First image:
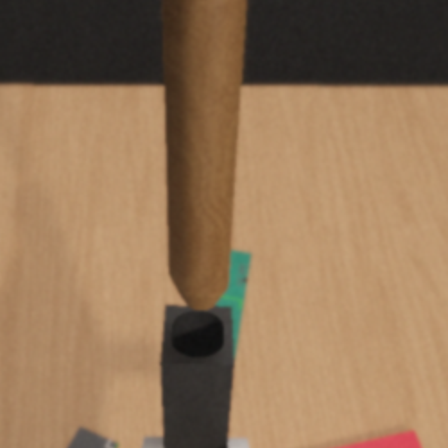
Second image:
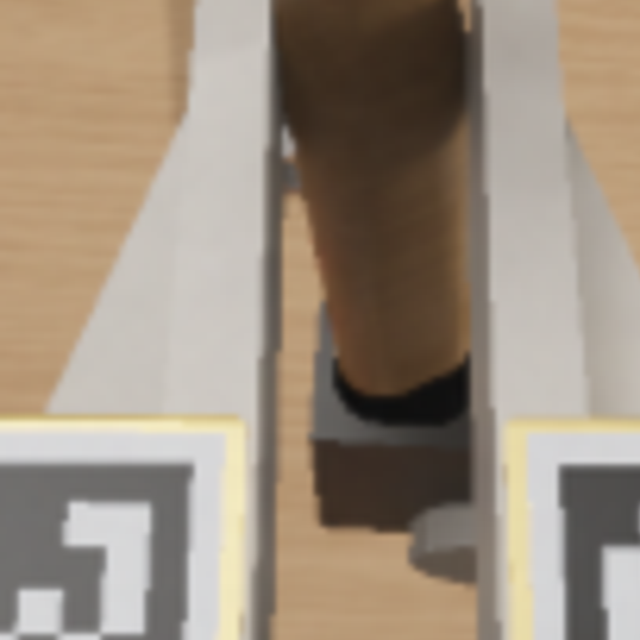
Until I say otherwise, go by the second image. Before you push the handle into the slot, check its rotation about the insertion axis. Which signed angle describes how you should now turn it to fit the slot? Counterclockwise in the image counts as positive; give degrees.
-28°

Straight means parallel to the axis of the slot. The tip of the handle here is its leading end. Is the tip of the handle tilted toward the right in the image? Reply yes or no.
yes

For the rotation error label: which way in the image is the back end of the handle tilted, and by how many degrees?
Left, 3°
